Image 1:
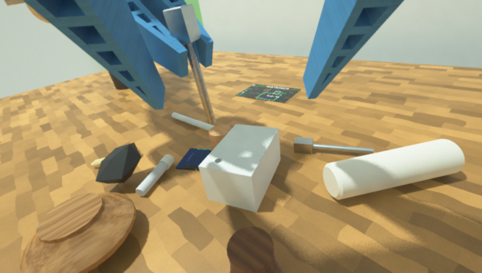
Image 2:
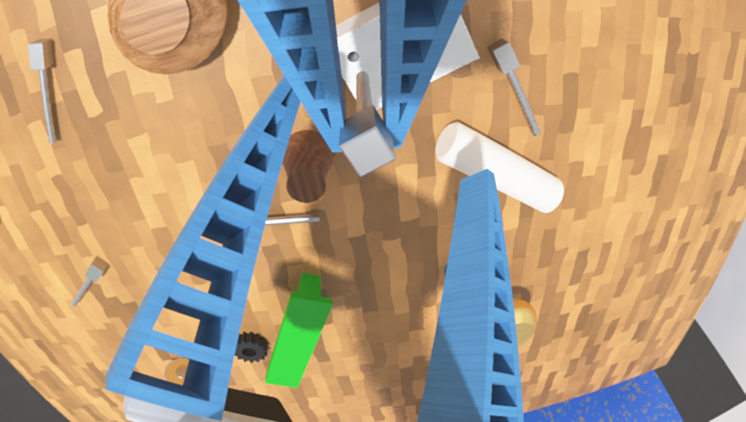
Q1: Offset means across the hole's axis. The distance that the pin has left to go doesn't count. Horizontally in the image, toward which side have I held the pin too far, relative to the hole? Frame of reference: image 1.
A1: The right.
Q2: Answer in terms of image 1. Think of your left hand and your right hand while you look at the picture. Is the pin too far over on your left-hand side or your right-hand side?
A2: It's too far over on the right-hand side.
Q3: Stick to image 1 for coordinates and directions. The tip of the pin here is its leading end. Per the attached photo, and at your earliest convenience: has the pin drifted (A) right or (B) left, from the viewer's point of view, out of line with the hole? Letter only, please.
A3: A
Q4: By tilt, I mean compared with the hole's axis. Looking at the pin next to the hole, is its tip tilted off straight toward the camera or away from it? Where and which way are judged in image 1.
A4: Its tip is tilted off away from the camera.
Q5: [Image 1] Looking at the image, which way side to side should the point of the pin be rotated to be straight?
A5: Left
